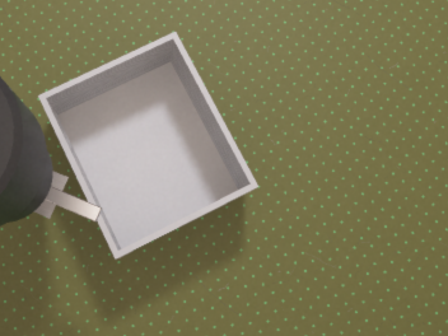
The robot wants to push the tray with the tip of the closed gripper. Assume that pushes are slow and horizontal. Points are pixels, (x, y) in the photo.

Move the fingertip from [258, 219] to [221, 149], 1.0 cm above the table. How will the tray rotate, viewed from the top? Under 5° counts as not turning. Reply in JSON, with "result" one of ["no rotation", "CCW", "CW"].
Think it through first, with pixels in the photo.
In the photo, it goes mostly up.
The center of mass is at [147, 148].
The push's line passes right of the center of mass.
Pushing up, right of the center of mass, turns it counterclockwise.
Answer: {"result": "CCW"}
